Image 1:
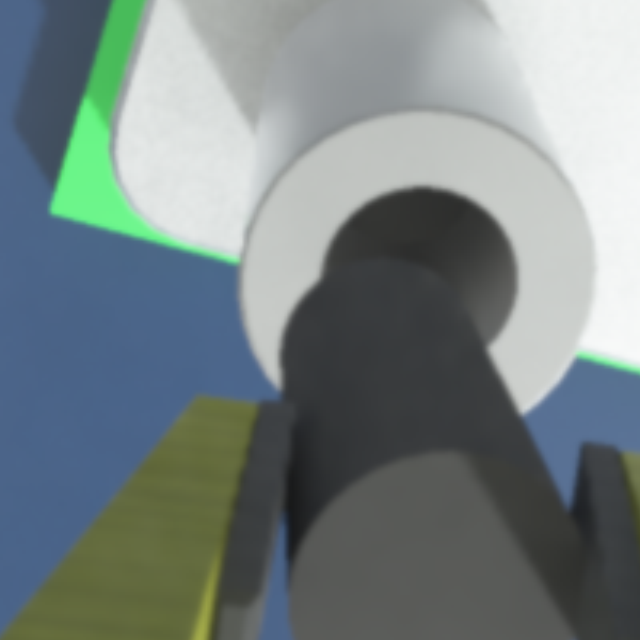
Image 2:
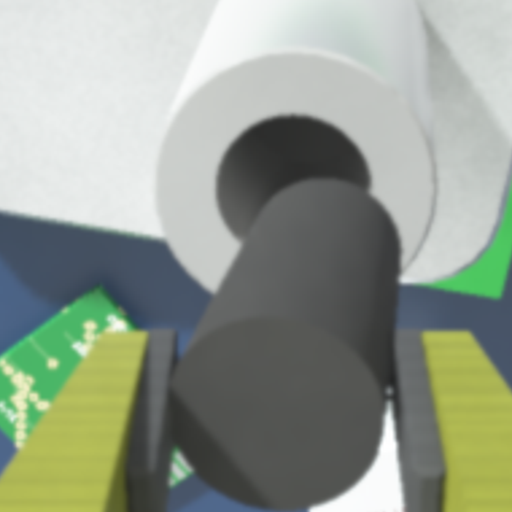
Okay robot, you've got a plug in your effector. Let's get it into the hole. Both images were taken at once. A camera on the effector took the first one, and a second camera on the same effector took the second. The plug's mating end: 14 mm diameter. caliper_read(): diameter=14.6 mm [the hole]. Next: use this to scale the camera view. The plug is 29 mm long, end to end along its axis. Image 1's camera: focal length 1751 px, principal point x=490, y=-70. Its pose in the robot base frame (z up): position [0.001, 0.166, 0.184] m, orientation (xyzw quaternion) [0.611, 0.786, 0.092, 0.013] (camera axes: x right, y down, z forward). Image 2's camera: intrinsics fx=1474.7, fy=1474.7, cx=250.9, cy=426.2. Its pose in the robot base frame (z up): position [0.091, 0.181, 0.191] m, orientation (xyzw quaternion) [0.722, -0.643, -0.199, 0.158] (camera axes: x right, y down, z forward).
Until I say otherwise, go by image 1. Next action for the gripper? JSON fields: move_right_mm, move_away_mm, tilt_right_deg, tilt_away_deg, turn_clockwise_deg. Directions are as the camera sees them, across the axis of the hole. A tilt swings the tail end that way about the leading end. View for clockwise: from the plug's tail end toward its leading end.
{"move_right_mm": 3.4, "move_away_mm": 1.0, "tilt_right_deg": -4, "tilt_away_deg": -1, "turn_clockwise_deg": 0}
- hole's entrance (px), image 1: x=419, y=282
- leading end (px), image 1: x=377, y=351
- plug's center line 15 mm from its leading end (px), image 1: x=405, y=458
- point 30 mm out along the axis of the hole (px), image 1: x=447, y=472
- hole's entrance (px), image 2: x=293, y=191
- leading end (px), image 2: x=325, y=251
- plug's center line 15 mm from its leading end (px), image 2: x=302, y=327
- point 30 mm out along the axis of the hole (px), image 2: x=269, y=329
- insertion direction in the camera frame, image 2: [0.08, -0.48, 0.87]
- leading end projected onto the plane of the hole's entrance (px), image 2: x=332, y=193
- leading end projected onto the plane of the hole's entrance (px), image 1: x=371, y=274
